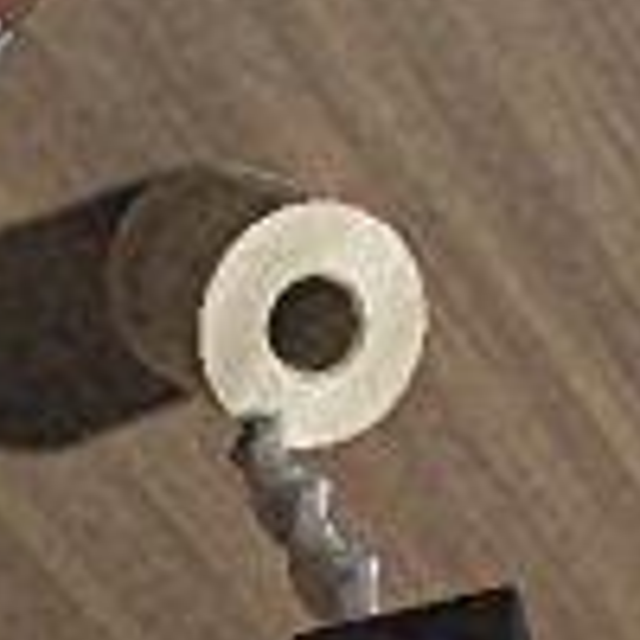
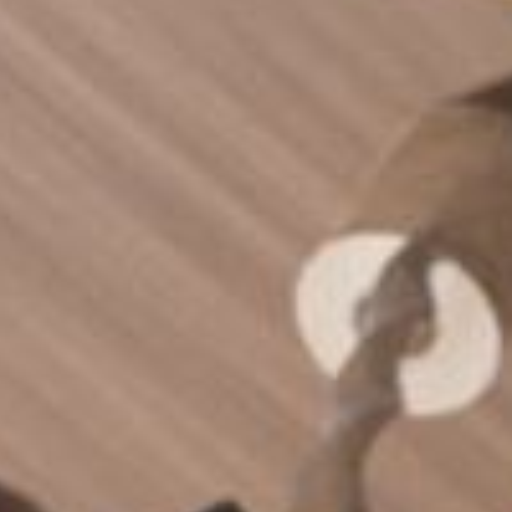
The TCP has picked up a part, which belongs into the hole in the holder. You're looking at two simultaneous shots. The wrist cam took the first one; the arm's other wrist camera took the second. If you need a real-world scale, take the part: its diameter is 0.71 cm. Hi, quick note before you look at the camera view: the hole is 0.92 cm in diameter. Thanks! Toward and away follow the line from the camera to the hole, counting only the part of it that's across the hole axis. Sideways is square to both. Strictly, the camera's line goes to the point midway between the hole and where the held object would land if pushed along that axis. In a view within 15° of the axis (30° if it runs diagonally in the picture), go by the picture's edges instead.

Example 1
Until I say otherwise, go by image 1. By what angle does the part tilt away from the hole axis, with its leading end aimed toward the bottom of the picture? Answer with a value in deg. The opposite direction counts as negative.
-10
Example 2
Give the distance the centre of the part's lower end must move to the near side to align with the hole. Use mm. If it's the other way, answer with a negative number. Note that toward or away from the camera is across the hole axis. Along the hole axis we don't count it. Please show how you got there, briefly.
Image 1: leading end at (258, 438), hole at (315, 326)
Image 2: leading end at (423, 249), hole at (396, 327)
Let g be the gap along the axis, d the offset away from image 1's camera, and s the offset downward in image 1
s ≈ 11.5 mm
In image 1 it looks -0.3 mm out along the axis: 0.45 g + 0.89 d - 0.05 s = -0.3
In image 2 it looks -8.0 mm out along the axis: 0.66 g + 0.11 d - 0.74 s = -8.0
Solving: g = 0.8 mm, d = -0.1 mm
=> -0.1
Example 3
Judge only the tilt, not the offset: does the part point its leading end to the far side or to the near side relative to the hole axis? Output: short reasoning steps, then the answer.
Leading end at (258, 438)
30 mm back along its center line: (327, 561)
If it were straight, that would be at (397, 527)
The difference has a component of 40.4 px to the near side
At about 10.61 px/mm, that's 40.4 / 10.61 = 3.8 mm
Its rear end leans asin(3.8 / 30) = 7° that way, so its leading end points to the far side
=> Far side
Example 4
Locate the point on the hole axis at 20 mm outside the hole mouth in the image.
(409, 374)
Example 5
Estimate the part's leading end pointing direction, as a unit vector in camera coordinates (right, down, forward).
[-0.26, -0.46, 0.85]
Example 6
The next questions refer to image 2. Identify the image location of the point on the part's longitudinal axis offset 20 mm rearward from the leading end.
(387, 348)
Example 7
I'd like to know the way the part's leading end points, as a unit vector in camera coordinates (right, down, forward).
[0.23, -0.62, 0.75]
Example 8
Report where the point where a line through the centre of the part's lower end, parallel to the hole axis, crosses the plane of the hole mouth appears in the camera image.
(426, 245)
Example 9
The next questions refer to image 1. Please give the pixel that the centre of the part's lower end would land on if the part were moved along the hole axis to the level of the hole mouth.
(255, 436)
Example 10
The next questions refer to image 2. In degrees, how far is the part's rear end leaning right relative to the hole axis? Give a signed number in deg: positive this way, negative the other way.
6
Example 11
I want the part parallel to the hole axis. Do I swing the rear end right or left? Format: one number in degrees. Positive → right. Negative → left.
-6
